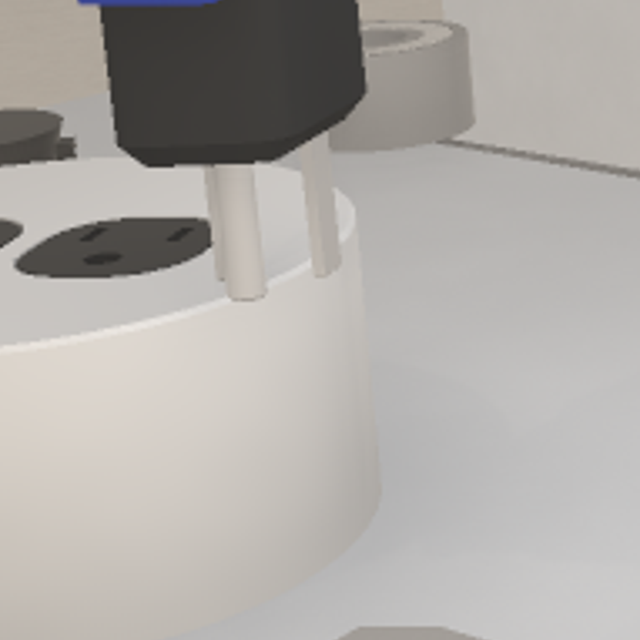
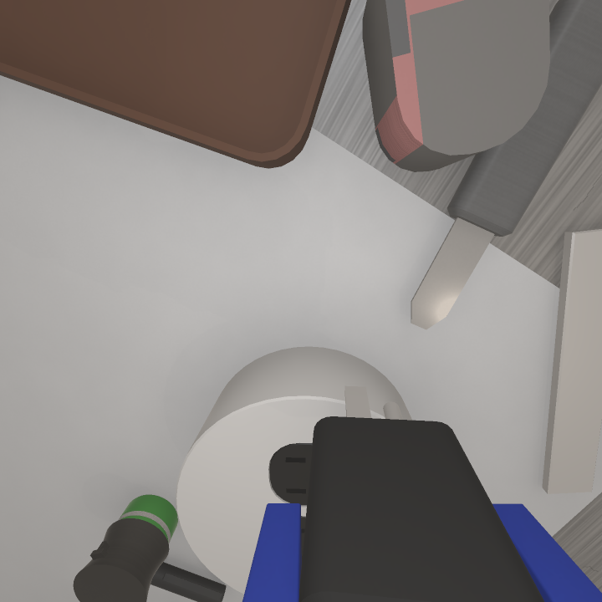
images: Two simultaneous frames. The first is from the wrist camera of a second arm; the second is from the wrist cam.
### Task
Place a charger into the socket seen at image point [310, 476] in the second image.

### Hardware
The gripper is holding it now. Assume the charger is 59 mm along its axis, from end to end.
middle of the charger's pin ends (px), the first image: (265, 285)
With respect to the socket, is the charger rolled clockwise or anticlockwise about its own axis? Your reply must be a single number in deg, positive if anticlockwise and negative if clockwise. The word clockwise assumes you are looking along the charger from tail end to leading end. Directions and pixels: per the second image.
0
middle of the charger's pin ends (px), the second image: (371, 406)
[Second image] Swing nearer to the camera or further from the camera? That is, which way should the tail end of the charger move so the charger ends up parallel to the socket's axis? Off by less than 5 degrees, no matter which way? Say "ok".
ok
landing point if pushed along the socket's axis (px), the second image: (370, 405)
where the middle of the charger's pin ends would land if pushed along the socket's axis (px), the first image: (265, 290)
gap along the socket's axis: 0.7 mm
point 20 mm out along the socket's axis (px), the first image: (103, 98)
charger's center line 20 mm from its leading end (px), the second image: (380, 455)
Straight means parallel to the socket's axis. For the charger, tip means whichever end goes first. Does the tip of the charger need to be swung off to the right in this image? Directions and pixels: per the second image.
No.
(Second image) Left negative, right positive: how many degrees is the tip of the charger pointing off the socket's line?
3°
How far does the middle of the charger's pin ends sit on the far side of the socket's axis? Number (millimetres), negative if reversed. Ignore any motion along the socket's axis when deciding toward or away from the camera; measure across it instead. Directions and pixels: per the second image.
-25.5
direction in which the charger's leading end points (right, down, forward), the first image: [0.11, 0.98, 0.16]
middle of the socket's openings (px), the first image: (120, 245)
